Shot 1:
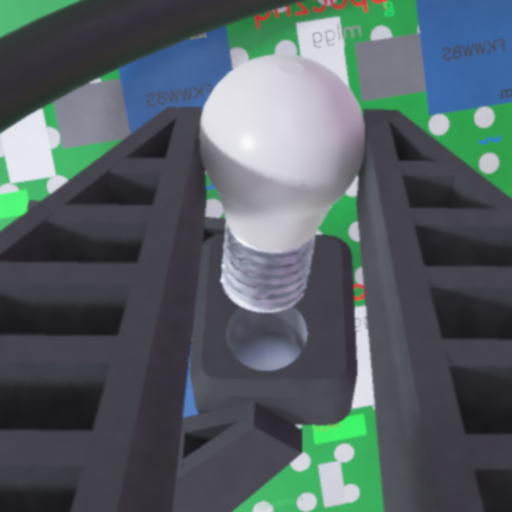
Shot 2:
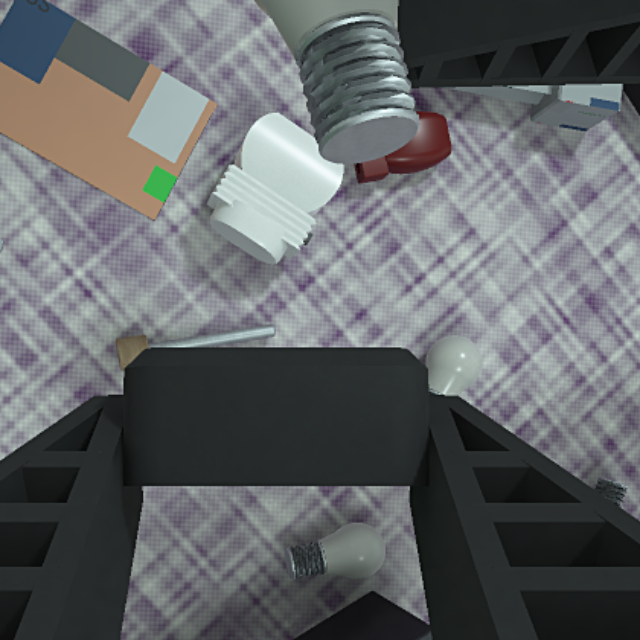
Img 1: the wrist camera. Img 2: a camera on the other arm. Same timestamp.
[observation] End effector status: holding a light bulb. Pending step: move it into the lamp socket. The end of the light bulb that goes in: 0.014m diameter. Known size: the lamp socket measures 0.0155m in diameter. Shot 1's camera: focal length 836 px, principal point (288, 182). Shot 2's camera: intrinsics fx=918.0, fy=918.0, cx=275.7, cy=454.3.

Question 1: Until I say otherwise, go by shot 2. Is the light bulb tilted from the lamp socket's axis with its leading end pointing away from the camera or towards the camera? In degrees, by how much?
towards, 4°

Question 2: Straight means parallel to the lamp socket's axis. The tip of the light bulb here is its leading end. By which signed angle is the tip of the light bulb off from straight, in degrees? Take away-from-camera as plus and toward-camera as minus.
-4°

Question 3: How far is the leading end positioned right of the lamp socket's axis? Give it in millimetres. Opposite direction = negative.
6

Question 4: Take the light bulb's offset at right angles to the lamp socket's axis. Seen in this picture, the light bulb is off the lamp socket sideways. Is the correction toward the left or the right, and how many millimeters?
Toward the left, 6 mm
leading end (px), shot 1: (264, 282)
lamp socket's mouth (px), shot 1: (266, 333)
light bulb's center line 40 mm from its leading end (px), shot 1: (290, 70)
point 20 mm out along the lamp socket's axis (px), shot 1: (265, 278)
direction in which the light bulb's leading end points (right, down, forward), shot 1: [-0.11, 0.77, 0.63]
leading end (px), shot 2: (369, 141)
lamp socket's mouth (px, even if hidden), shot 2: (325, 359)
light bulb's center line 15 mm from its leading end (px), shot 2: (343, 35)
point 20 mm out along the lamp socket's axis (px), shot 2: (325, 206)
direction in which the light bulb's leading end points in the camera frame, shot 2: [0.22, 0.97, -0.11]
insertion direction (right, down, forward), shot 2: [0.00, 1.00, -0.01]
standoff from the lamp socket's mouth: 28 mm
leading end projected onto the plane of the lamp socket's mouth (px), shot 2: (369, 359)
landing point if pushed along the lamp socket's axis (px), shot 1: (265, 360)

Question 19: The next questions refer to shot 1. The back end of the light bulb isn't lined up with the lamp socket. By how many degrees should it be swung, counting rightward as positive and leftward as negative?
-6°
